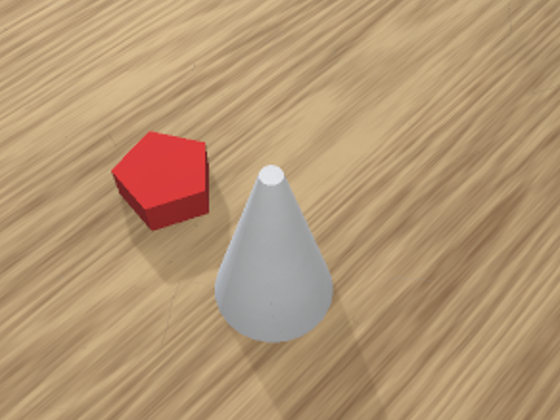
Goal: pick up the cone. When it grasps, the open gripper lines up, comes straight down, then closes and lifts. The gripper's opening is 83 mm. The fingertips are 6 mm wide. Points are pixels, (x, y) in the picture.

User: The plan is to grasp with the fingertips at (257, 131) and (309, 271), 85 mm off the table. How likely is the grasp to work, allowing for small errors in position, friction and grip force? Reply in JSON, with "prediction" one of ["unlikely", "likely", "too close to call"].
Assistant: {"prediction": "too close to call"}
